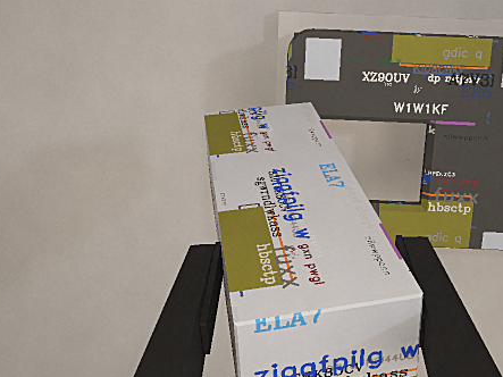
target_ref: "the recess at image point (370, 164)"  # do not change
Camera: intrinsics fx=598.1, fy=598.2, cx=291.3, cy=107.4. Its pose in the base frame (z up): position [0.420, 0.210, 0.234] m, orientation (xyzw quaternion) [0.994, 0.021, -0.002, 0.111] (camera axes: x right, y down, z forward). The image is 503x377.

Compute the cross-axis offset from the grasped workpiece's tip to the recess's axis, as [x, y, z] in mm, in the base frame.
[38.1, -15.1, 0.0]
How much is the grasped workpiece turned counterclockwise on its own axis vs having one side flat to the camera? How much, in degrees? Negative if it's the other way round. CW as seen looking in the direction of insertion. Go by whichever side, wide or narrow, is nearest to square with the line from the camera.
-13
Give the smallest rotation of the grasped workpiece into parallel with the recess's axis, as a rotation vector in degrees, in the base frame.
[-9, -12, 0]
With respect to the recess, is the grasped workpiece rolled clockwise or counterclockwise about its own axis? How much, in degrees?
5 degrees counterclockwise
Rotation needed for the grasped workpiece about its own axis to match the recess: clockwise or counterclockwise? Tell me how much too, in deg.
5 degrees clockwise
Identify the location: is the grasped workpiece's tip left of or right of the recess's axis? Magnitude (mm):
35.0 mm left
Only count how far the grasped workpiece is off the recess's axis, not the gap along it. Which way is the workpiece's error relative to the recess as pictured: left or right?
Left
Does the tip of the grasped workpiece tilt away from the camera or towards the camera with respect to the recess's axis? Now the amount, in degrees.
11 degrees towards
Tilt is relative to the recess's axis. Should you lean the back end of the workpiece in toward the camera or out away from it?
toward
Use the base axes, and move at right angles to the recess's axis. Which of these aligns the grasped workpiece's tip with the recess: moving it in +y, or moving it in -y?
-y
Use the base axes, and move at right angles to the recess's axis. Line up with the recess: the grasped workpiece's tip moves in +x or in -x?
+x
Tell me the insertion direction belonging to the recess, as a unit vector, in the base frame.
[0.00, 0.00, -1.00]
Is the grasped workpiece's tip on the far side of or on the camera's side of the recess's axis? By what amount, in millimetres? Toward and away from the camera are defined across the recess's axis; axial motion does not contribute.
21.3 mm to the camera's side
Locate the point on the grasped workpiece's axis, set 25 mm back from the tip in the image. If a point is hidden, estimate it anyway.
(273, 183)
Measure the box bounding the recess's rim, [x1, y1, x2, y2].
[313, 120, 429, 207]
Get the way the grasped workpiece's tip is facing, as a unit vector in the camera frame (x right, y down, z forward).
[-0.19, -0.38, 0.91]
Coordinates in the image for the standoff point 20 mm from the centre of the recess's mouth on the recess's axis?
(378, 183)
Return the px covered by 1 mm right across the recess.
2.8
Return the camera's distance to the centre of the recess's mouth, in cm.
21.5 cm
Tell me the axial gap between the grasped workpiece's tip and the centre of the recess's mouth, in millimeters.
29.8
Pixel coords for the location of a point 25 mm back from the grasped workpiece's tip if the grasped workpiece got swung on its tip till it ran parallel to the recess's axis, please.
(253, 168)
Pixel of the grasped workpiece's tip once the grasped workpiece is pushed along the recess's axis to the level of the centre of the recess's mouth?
(265, 118)
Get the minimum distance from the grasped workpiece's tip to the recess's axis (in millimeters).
41.0
